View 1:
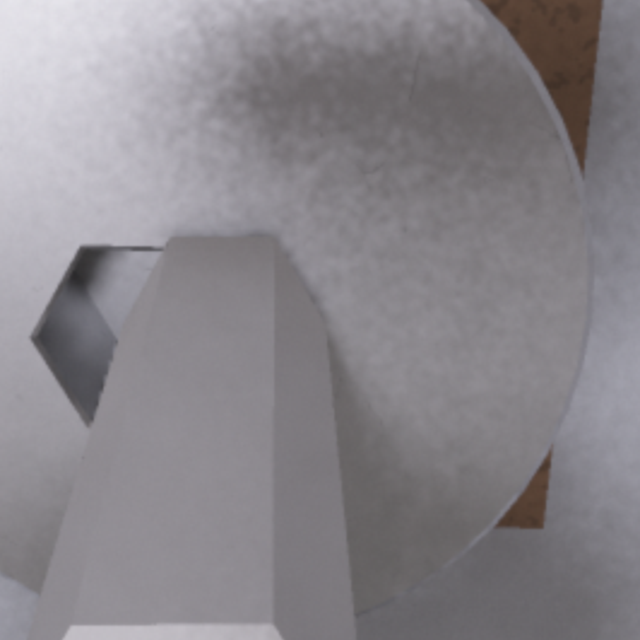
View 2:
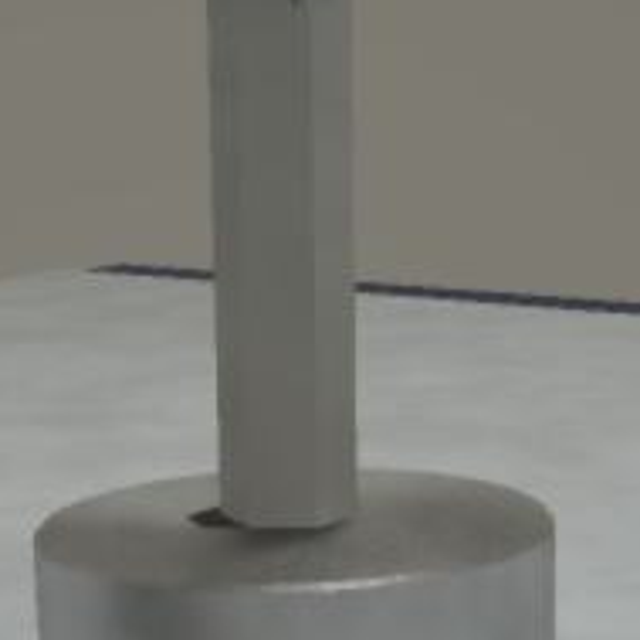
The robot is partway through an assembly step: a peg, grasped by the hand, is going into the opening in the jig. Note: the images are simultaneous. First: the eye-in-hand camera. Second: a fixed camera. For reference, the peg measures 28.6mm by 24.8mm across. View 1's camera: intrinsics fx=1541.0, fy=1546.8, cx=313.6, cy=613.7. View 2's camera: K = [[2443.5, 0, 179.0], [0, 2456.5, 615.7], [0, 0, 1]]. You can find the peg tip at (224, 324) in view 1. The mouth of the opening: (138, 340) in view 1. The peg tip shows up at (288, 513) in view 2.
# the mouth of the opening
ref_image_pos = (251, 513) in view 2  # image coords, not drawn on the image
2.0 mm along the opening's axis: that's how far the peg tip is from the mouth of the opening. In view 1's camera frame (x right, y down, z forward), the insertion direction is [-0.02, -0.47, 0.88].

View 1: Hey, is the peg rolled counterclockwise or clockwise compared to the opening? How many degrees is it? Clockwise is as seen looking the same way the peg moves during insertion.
2° counterclockwise

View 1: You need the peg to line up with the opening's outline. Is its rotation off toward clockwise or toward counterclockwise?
It's off toward counterclockwise.

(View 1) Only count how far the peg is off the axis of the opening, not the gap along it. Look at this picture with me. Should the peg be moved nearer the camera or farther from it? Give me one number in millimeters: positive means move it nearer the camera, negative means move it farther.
-5.6 mm

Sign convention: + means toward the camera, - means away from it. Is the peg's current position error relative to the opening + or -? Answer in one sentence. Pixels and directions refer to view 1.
The error is +.

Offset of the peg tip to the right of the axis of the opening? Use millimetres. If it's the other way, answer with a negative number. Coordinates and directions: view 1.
11.4

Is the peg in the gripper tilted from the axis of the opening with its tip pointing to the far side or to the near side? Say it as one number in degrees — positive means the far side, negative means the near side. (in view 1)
1

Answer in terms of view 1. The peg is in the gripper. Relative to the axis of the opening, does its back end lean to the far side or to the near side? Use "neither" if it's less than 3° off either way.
neither
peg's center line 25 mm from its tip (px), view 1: (218, 382)
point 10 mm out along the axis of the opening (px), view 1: (132, 363)
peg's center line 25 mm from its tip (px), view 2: (286, 394)
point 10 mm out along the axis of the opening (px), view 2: (249, 466)
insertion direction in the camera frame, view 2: [0.04, 0.96, 0.26]
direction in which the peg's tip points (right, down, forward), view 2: [0.03, 0.96, 0.26]
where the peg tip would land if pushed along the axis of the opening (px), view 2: (288, 522)
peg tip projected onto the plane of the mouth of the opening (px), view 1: (224, 320)

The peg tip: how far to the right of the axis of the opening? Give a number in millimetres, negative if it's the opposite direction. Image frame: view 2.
7.8
